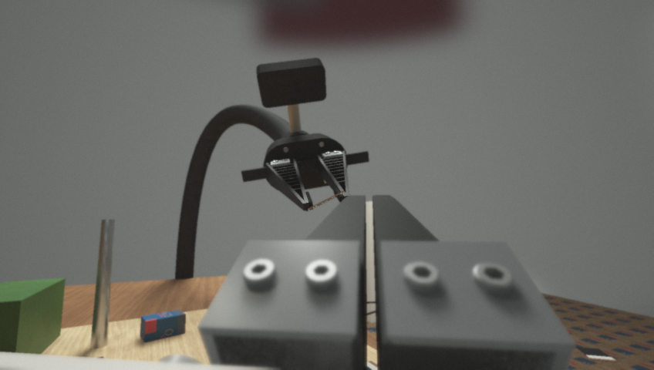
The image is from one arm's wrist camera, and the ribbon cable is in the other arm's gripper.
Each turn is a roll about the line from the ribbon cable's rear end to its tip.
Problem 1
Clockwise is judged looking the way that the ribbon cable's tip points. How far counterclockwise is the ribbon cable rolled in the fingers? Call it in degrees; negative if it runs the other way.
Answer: -17

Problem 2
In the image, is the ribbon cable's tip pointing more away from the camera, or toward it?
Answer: Toward
